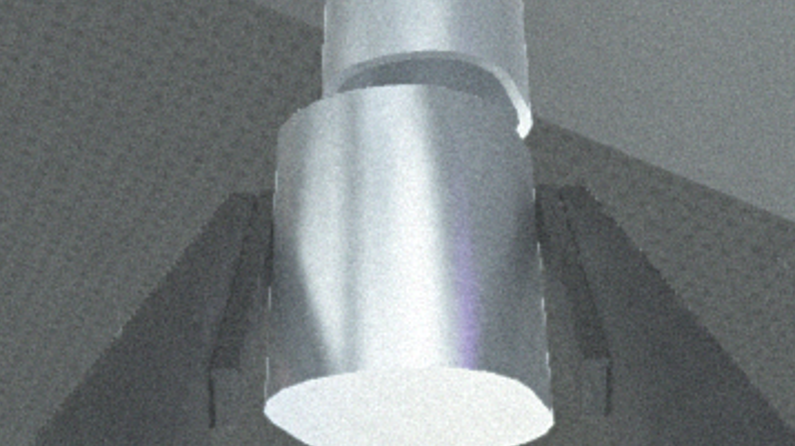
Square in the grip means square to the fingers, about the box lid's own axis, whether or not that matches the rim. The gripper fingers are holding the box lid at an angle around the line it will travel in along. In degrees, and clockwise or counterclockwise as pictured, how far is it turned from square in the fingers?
18 degrees, counterclockwise
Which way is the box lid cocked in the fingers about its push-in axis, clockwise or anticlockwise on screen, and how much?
anticlockwise, 18°
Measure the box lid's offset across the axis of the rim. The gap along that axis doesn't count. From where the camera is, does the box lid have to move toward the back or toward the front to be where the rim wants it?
back
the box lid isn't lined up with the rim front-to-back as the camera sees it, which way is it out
forward, toward the camera
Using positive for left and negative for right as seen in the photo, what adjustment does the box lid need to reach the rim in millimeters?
-2 mm
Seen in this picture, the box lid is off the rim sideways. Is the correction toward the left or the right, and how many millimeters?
Toward the right, 2 mm
